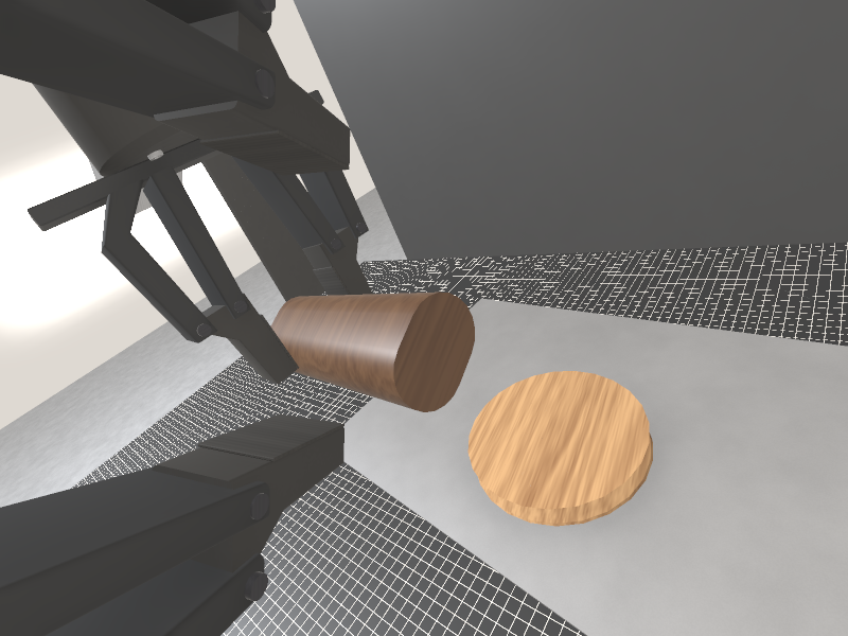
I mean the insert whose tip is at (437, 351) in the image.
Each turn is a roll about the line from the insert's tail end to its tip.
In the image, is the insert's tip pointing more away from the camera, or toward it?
Toward

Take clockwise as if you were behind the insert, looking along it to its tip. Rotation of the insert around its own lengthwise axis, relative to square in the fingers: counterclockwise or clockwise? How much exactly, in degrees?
27° clockwise
